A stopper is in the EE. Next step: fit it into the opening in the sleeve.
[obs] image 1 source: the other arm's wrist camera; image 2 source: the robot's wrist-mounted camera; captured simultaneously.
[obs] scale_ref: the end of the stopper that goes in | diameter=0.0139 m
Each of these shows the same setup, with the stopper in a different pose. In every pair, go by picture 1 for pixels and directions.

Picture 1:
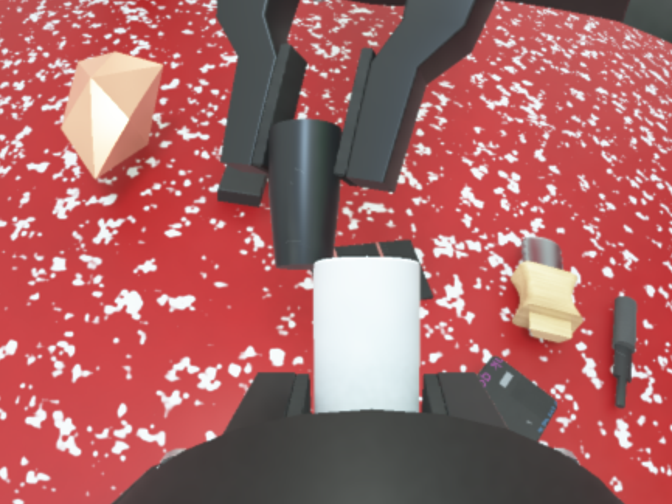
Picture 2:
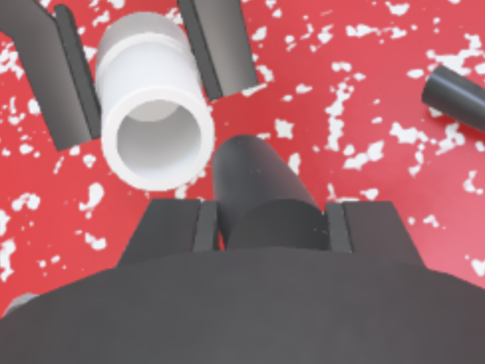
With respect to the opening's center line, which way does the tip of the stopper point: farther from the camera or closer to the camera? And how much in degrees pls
0°
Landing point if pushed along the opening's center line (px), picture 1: (303, 268)
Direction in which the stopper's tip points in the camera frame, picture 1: [0.00, 1.00, 0.07]

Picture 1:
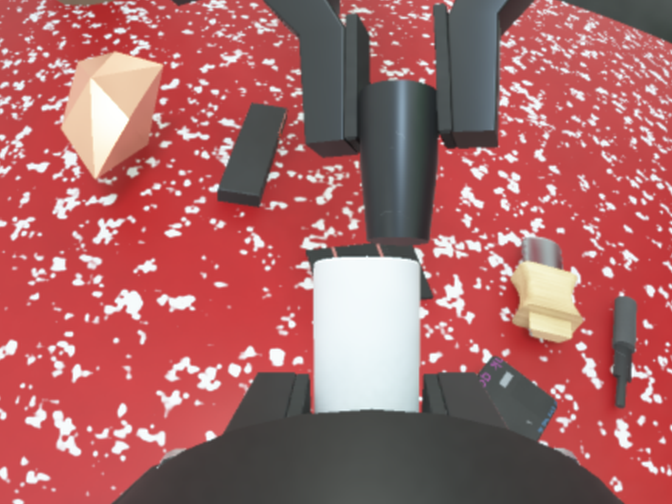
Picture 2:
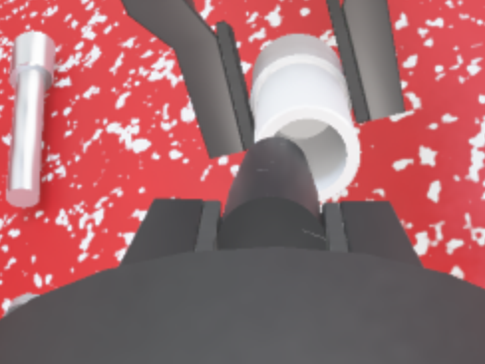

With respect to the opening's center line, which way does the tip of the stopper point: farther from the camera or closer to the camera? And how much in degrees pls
Farther, 1°
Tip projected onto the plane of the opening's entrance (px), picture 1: (398, 262)
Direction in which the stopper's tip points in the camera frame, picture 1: [-0.02, 1.00, 0.08]

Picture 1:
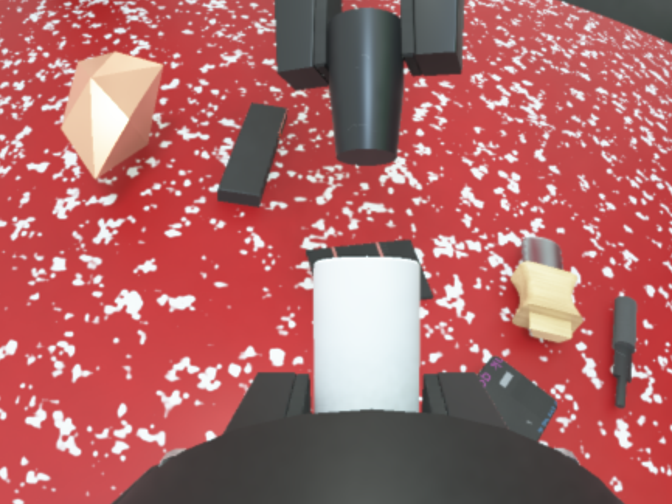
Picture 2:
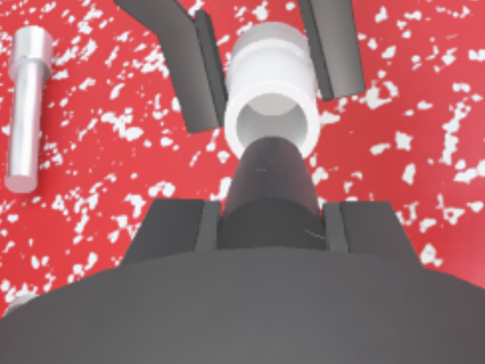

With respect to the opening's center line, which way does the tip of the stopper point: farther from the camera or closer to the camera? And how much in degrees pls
0°
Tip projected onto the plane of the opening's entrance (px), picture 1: (366, 262)
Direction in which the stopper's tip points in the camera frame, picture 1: [0.00, 1.00, 0.07]

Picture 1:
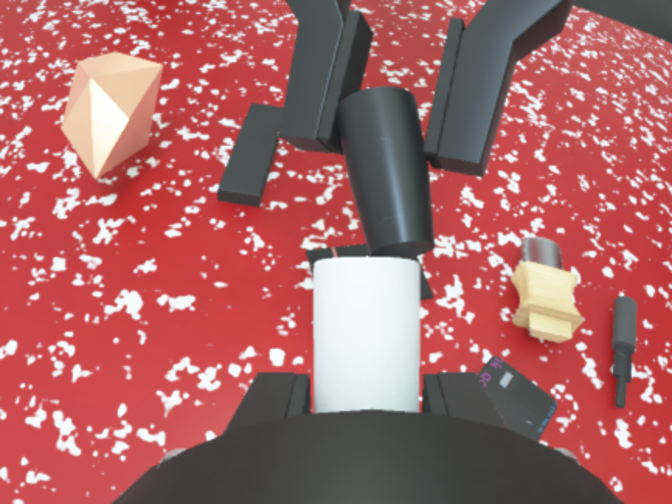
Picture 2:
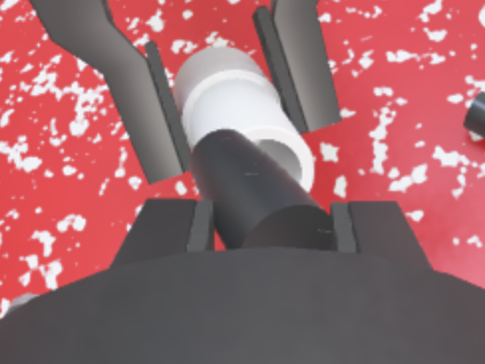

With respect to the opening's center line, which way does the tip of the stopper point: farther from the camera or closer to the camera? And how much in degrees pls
Closer, 8°
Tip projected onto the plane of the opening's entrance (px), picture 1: (402, 258)
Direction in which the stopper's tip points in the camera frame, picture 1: [0.15, 0.99, -0.08]

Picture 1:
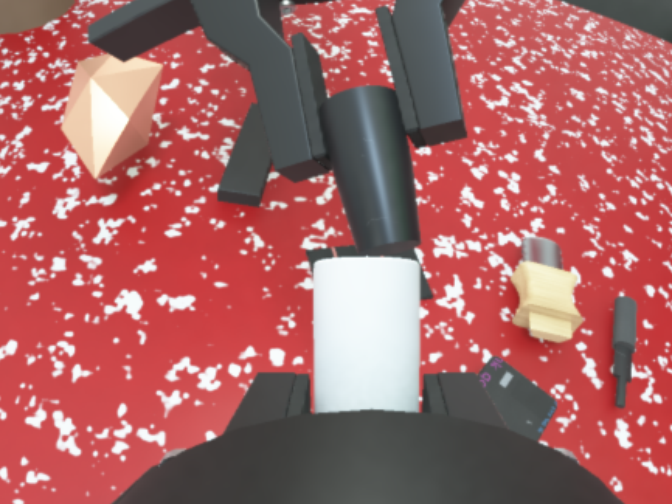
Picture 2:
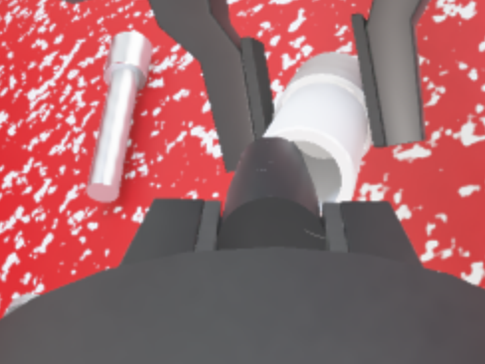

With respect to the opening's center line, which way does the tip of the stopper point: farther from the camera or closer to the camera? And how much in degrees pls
Closer, 3°
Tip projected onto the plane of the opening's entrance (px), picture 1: (389, 260)
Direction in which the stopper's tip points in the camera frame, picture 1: [0.19, 0.98, 0.01]
